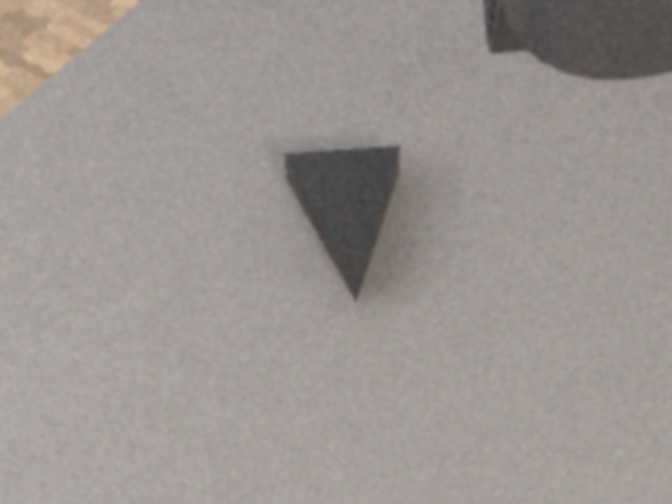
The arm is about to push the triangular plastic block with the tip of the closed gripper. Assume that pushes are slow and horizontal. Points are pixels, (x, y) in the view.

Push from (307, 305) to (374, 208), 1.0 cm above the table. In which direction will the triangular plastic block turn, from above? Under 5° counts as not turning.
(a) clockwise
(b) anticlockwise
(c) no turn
b

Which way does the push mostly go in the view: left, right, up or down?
up
